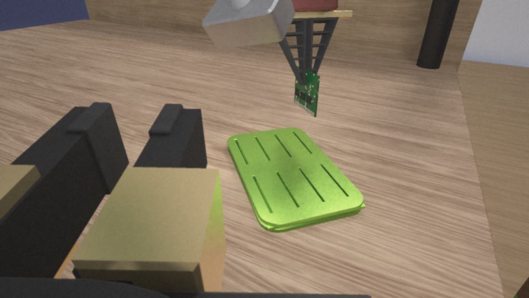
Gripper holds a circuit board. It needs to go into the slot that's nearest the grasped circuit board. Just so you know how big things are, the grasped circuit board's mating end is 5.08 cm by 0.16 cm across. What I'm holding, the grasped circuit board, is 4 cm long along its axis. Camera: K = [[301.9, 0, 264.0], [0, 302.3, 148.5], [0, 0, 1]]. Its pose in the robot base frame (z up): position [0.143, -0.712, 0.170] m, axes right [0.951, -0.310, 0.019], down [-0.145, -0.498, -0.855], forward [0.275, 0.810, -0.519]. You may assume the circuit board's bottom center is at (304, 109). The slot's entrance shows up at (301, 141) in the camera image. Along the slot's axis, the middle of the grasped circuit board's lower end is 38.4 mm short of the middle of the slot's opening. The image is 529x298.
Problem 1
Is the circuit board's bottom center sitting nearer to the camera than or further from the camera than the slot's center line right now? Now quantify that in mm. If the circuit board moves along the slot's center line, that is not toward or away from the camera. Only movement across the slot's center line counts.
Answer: Hard to tell from this view: probably between 6.0 mm nearer and 4.0 mm further. A closer look or another angle would help.
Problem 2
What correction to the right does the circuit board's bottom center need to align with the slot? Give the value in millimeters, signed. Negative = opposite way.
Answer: 0.6
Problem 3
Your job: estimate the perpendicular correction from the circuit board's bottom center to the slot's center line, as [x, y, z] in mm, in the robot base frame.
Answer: [0.0, -1.2, 0.0]
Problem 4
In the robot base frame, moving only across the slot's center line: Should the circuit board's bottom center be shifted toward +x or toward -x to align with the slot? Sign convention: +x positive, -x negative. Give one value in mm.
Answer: 0.0
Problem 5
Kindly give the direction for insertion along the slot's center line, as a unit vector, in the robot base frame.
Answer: [0.00, 0.00, -1.00]
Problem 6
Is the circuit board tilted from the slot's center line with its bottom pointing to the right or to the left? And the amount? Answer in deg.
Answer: 1 degree right
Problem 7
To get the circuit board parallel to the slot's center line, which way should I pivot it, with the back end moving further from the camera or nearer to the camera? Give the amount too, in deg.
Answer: 5 degrees nearer
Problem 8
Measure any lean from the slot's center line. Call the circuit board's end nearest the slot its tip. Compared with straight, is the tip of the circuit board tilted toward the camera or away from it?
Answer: The tip is tilted 5° toward the camera.
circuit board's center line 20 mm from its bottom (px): (305, 90)
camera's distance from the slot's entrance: 33.8 cm
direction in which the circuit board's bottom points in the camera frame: [-0.01, 0.90, 0.43]
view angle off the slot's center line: 61 degrees
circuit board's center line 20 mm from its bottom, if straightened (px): (306, 91)
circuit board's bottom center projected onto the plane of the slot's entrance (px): (301, 141)
